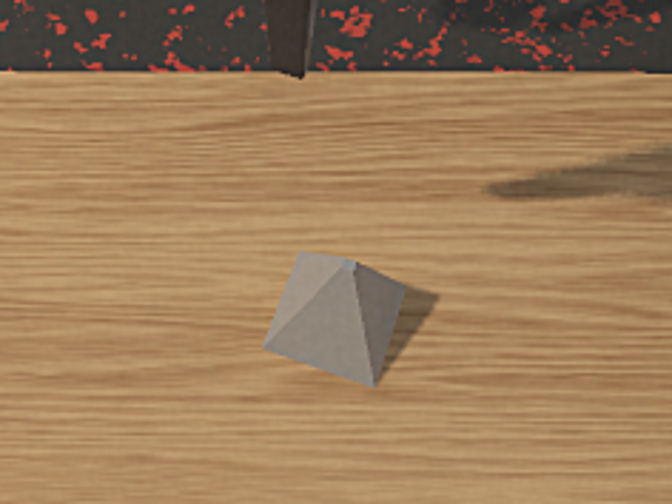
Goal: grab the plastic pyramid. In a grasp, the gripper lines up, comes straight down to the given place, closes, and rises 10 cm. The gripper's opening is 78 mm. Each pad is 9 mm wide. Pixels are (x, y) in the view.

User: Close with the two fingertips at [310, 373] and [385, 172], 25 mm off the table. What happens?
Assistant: It's held firmly, and lifts cleanly.
